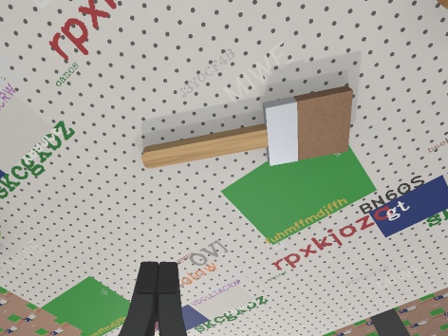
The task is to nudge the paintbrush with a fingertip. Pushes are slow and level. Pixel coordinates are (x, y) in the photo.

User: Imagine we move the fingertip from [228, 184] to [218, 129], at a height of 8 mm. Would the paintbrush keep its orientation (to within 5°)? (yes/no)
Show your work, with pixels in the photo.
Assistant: In the photo, it goes mostly up.
The center of mass is at [267, 135].
The push's line passes left of the center of mass.
Pushing up, left of the center of mass, turns it clockwise.
Answer: no
